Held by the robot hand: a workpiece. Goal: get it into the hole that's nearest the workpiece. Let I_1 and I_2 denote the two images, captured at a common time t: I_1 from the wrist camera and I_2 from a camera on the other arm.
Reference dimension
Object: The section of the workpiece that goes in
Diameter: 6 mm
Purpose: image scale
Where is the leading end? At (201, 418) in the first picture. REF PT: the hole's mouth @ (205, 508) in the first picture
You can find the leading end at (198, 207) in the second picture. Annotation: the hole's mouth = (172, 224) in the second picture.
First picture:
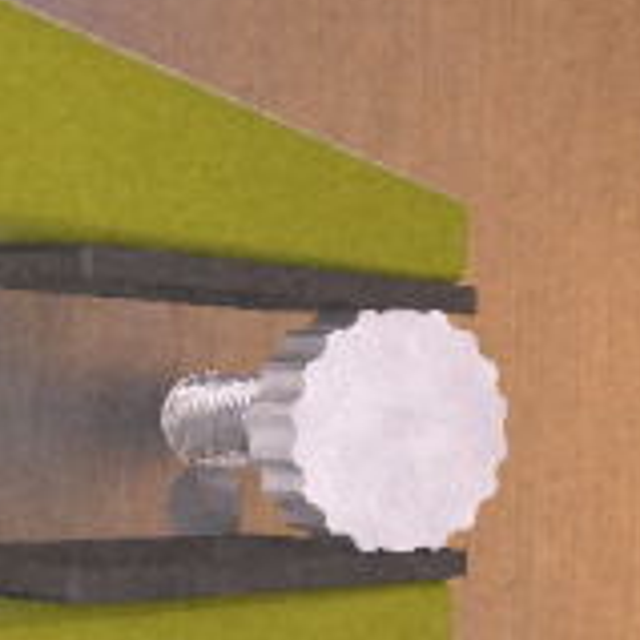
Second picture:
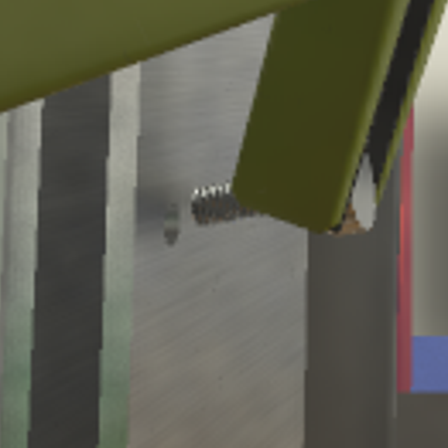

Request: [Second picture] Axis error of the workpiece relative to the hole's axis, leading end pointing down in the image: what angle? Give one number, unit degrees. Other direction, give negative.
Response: +10
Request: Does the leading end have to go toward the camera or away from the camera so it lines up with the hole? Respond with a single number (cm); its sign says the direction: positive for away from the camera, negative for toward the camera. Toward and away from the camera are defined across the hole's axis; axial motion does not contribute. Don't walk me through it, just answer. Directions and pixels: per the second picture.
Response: -0.56
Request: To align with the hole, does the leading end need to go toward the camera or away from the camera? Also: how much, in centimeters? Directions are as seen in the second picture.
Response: Toward, 0.56 cm
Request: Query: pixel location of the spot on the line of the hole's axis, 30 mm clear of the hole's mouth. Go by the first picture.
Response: (520, 528)
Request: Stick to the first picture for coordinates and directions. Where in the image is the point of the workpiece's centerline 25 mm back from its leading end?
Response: (397, 430)
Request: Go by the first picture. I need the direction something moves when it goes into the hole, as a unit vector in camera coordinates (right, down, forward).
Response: [-0.65, -0.01, 0.76]
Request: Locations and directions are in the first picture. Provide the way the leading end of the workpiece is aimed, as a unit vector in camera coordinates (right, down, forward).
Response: [-0.51, -0.03, 0.86]
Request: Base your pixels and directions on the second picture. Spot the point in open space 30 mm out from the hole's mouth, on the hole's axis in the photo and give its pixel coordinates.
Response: (373, 231)
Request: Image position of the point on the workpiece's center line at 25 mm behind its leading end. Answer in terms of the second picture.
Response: (357, 181)
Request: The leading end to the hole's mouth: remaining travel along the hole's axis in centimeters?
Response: 0.17 cm
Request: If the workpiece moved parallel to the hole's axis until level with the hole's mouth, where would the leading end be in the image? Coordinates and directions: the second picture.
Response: (187, 206)
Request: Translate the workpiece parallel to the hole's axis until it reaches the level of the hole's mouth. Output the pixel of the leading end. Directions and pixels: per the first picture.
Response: (185, 418)
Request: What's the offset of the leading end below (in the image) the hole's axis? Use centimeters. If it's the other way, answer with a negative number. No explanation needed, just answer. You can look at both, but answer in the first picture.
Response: -0.59
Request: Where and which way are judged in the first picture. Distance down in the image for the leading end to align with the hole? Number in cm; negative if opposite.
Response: +0.59
